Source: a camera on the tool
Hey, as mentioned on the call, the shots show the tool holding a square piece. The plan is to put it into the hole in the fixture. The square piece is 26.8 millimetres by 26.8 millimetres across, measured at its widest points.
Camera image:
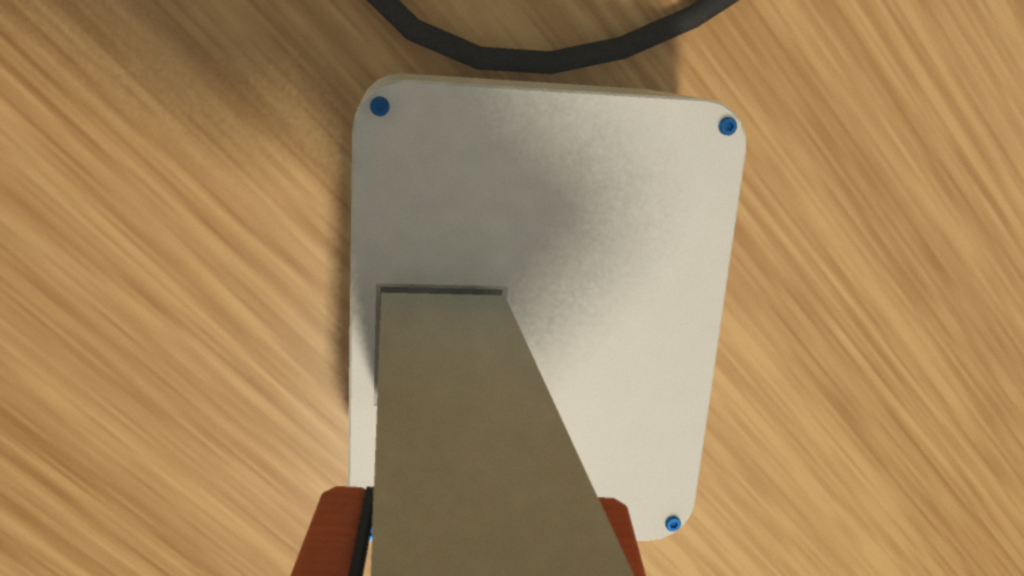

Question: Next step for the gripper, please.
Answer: It's lined up and straight, so guide it straight in.
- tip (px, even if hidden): (441, 351)
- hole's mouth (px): (440, 346)
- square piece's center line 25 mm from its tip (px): (448, 397)
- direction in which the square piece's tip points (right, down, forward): [-0.14, -0.28, 0.95]
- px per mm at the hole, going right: 4.5
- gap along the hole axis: 3 mm
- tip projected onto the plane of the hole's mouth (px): (440, 347)
